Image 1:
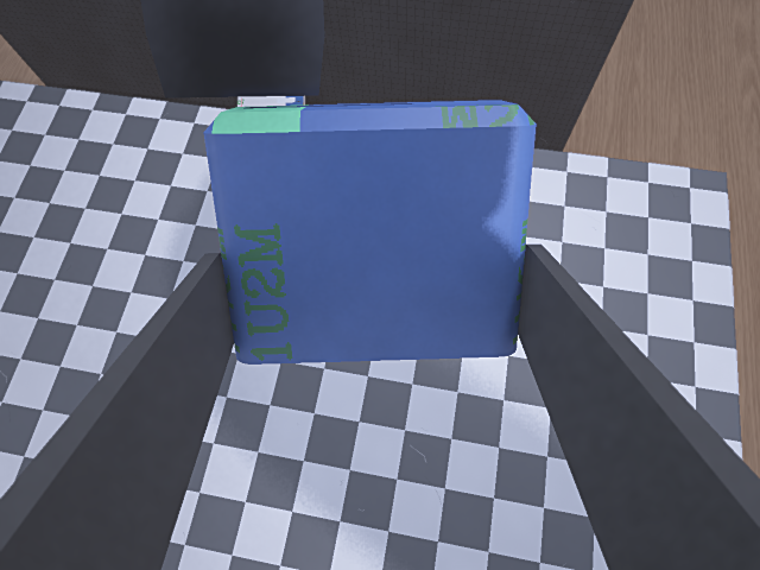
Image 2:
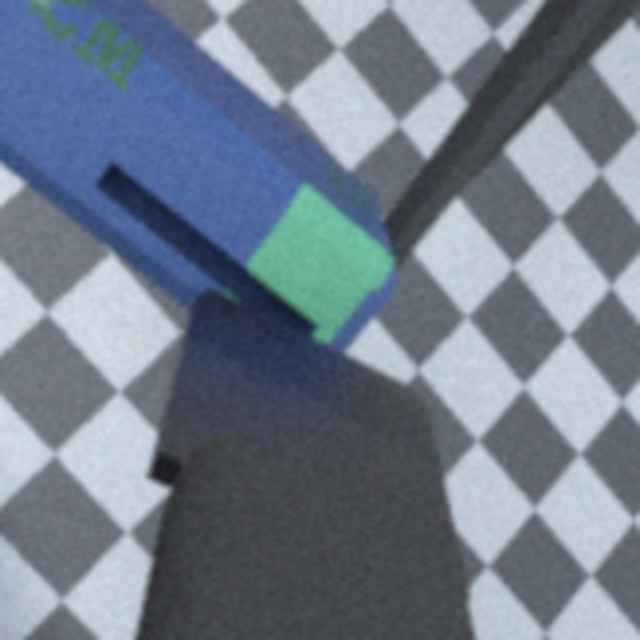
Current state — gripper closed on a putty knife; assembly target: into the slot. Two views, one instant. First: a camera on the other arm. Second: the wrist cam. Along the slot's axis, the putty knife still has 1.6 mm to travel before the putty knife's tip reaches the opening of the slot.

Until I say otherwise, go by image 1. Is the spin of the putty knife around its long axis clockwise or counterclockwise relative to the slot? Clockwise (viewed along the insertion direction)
Counterclockwise
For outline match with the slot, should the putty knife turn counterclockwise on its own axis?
No
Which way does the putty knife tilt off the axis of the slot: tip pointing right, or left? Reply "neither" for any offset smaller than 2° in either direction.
neither
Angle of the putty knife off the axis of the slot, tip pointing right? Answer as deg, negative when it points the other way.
-1
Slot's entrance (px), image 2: (209,257)
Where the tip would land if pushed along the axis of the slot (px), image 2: (309,337)
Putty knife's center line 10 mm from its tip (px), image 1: (237,19)
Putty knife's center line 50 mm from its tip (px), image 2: (311,510)
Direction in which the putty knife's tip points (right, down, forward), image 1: [0.00, 0.93, 0.38]
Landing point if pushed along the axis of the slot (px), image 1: (245,107)
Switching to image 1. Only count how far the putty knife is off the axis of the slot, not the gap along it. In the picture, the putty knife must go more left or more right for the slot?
More right
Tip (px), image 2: (309,341)
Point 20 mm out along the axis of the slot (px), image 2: (201,307)
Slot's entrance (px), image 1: (329,105)
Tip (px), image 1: (244,96)
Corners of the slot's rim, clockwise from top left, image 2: (111,160), (320,326), (301,349), (93,186)
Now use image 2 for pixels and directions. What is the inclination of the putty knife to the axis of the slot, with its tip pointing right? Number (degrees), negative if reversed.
+1
